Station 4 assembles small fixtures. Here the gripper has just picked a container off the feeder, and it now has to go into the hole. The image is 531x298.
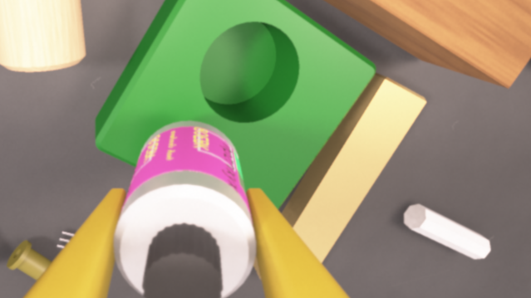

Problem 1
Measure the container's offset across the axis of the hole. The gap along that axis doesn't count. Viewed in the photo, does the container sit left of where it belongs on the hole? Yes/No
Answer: Yes

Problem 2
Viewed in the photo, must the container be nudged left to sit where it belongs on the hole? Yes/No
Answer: No

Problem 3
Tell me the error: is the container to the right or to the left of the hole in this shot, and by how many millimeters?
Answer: To the left, 25.0 millimeters

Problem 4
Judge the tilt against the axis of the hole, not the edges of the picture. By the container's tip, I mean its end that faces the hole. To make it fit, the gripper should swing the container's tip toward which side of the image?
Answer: Left

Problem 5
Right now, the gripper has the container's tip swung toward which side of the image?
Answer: Right

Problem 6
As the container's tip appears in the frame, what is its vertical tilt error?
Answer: Tip tilted down

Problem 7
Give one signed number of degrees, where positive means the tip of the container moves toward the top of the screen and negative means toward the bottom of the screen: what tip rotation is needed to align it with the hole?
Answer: 2

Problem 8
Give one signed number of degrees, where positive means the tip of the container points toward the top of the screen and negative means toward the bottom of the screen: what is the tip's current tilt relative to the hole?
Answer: -2

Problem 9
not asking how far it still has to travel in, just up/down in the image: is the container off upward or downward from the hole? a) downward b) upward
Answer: a
